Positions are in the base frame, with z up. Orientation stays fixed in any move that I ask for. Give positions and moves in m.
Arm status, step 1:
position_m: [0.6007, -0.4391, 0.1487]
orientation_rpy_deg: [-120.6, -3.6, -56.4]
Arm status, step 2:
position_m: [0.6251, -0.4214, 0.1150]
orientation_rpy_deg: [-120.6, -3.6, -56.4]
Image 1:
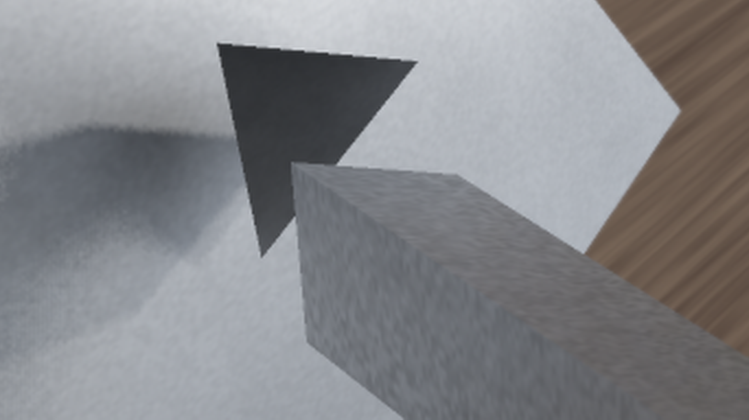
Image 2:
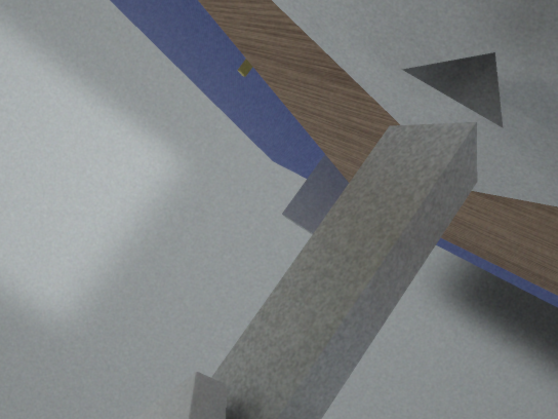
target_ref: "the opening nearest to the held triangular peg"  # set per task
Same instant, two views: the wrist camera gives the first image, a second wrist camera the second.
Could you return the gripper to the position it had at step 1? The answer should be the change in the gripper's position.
[-0.0244, -0.0177, 0.0337]
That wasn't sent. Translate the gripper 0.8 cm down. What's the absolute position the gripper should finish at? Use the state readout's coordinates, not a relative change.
[0.6251, -0.4214, 0.1070]
